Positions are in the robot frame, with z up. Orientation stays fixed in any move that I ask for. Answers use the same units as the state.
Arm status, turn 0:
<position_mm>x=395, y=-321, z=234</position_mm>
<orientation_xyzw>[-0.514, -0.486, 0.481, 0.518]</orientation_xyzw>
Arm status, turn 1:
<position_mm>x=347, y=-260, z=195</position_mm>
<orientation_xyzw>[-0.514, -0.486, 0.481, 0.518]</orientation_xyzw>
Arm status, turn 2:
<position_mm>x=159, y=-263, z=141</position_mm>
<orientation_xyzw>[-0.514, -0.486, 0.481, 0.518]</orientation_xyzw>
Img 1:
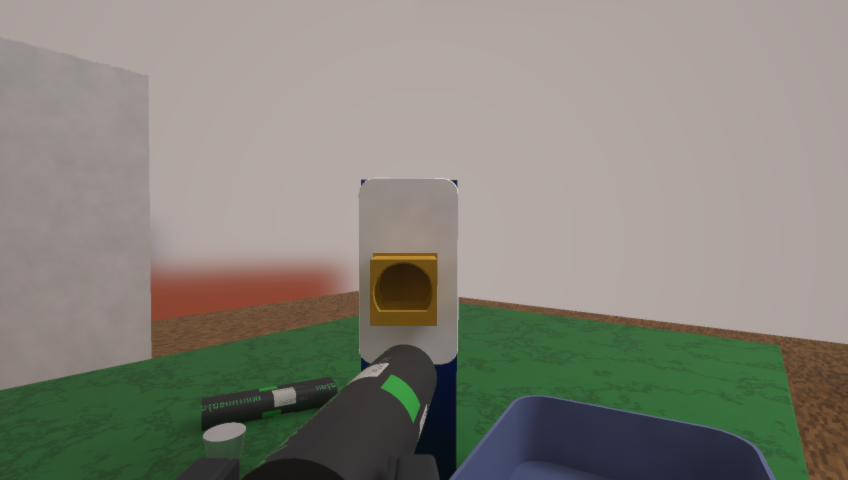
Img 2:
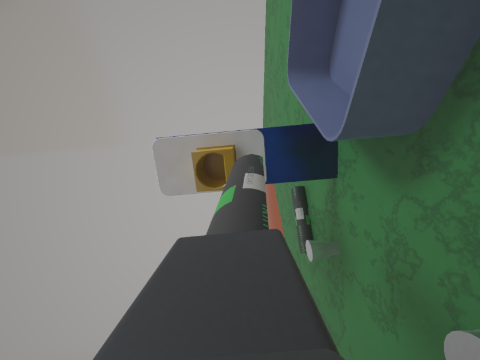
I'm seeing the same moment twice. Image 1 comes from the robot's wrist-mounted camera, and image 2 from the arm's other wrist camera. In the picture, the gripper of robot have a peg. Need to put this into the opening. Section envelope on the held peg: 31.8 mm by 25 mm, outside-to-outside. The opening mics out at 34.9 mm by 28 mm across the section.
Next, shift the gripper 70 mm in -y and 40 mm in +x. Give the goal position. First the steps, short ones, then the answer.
Now at x=159, y=-263, z=141
Move by x=40, y=-70, z=0
x: 159 + 40 = 199
y: -263 - 70 = -333
z: 141 + 0 = 141
Answer: x=199, y=-333, z=141
